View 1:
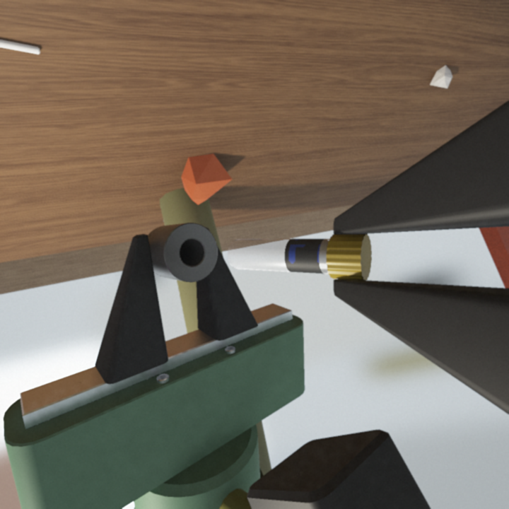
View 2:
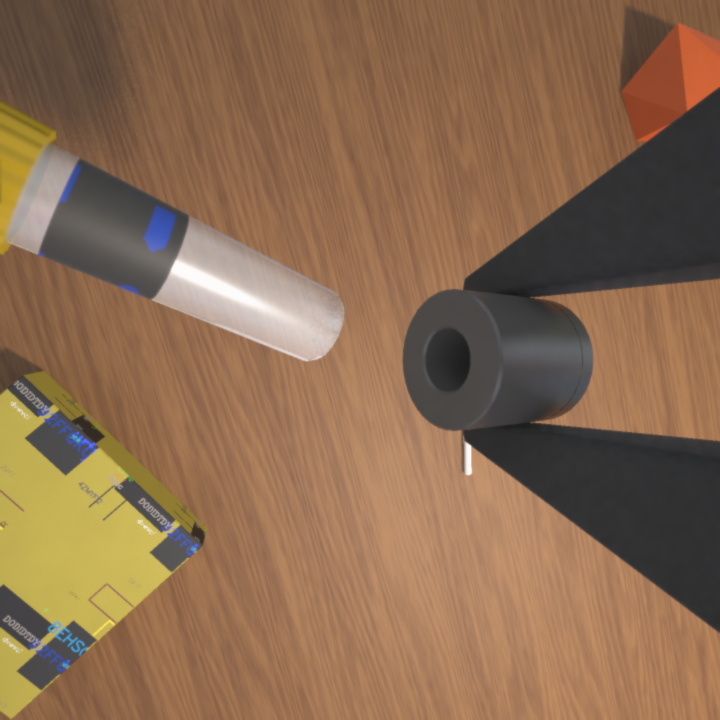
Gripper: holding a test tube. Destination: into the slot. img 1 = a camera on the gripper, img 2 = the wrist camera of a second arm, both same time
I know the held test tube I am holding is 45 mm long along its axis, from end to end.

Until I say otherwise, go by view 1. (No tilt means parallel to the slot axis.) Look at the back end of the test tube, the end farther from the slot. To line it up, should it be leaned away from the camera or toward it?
Toward it

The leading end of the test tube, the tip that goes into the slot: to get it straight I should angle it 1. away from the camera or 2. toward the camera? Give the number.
1

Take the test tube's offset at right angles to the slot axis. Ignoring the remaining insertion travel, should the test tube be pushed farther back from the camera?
No.

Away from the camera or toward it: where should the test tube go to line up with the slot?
Toward it
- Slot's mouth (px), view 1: (192, 252)
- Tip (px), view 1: (235, 253)
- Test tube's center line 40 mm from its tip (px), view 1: (348, 256)
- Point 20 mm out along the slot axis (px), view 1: (218, 253)
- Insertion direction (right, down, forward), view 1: [-0.62, -0.02, 0.79]
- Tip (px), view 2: (323, 328)
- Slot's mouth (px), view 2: (444, 360)
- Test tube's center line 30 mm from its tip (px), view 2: (92, 222)
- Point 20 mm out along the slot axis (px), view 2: (344, 360)
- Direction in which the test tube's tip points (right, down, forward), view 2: [0.76, 0.33, 0.56]
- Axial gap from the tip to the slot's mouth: 24 mm
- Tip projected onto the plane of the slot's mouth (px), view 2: (448, 333)
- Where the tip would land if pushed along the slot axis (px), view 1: (202, 252)

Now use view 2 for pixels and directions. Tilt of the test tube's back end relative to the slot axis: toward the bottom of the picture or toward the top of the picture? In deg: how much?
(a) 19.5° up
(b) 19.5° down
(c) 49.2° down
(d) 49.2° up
a

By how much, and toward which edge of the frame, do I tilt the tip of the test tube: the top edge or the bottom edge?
19.5° toward the top edge

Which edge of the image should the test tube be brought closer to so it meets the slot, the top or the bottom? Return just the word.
bottom

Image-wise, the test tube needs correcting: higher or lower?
Lower
